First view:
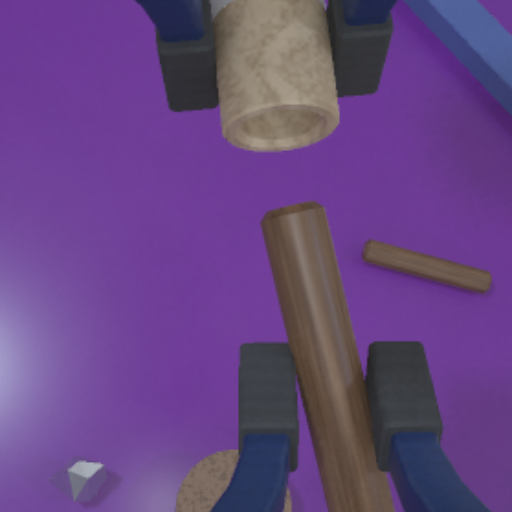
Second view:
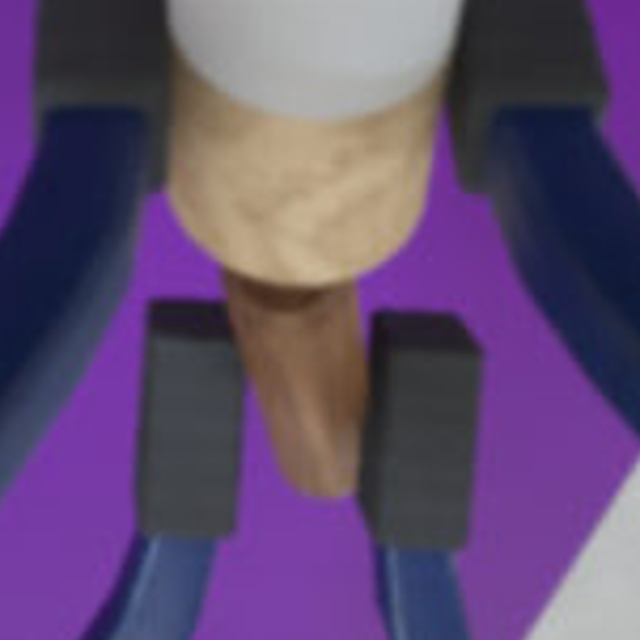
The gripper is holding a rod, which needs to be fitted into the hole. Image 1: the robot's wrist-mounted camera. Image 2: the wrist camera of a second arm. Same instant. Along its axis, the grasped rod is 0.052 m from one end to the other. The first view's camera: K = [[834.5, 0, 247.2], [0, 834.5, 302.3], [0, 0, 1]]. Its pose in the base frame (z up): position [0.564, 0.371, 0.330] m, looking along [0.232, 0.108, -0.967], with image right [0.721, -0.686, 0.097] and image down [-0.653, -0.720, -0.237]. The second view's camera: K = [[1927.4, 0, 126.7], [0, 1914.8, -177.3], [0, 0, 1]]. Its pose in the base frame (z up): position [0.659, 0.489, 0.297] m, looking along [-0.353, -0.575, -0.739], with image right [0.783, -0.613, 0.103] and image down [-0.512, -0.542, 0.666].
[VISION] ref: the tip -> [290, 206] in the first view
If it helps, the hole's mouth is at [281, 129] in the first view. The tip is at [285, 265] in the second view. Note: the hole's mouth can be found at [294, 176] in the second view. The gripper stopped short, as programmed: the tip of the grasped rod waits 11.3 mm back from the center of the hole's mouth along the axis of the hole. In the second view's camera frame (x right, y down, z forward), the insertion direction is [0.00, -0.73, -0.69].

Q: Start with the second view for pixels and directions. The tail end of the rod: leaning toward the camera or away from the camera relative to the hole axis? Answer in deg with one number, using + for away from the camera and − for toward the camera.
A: 16
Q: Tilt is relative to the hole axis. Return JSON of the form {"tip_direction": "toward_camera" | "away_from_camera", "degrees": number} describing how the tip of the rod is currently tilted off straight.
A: {"tip_direction": "toward_camera", "degrees": 16}
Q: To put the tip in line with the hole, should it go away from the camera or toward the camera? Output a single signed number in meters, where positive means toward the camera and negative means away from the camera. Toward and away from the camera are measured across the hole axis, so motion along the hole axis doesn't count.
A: 0.0008
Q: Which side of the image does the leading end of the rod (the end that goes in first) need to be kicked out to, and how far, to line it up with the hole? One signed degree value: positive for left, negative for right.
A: -6°
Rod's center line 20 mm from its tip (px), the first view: [322, 344]
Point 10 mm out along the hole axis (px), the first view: [288, 196]
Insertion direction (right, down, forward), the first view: [-0.10, -0.97, 0.21]
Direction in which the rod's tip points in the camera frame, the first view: [-0.23, -0.97, -0.05]
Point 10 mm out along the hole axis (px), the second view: [285, 264]
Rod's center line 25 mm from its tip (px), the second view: [307, 367]
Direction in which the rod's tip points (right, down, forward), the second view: [-0.14, -0.52, -0.84]
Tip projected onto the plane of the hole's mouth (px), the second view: [295, 166]
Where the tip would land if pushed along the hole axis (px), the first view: [281, 131]
